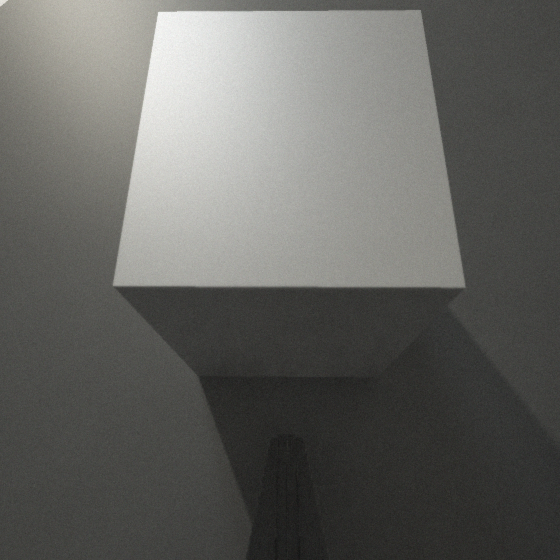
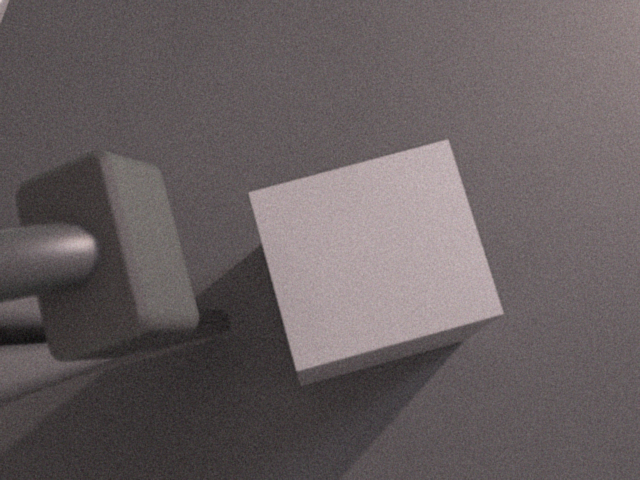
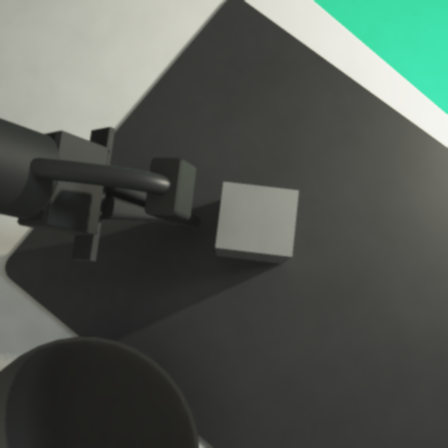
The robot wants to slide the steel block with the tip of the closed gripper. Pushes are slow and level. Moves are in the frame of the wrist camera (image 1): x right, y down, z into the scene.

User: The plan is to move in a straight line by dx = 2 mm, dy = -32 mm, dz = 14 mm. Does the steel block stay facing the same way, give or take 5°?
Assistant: Yes.

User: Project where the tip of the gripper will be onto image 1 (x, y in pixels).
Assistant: (292, 336)
